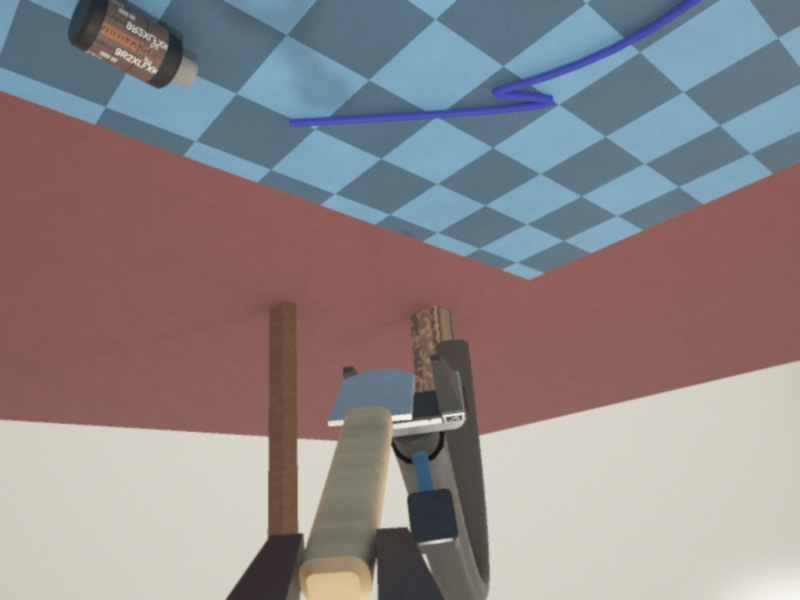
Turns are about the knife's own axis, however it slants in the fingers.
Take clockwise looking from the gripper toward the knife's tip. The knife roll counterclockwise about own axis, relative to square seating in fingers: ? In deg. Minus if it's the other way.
5

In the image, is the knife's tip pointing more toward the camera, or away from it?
Away

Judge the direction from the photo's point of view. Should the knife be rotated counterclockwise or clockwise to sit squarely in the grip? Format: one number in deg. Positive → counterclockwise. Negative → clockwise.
-5
